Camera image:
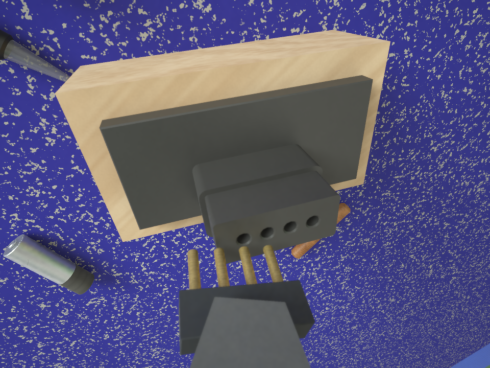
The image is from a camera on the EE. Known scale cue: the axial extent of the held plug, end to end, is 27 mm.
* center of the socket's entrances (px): [279, 230]
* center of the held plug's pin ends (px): [231, 250]
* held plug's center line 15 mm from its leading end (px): [239, 294]
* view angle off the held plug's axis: 54°
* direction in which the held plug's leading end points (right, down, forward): [-0.18, -0.65, 0.74]
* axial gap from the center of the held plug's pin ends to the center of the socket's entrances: 1.9 mm

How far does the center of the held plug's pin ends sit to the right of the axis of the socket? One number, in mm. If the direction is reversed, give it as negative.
-16.6

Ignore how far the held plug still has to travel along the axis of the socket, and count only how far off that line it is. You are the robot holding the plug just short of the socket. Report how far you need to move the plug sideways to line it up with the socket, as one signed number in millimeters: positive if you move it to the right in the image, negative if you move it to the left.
+16.6 mm

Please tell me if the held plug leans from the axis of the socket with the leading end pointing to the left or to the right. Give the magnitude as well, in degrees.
right, 6°

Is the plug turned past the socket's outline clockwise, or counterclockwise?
clockwise

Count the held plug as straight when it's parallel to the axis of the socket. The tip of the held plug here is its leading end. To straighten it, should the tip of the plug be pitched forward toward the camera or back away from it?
The tip should be pitched back away from the camera.
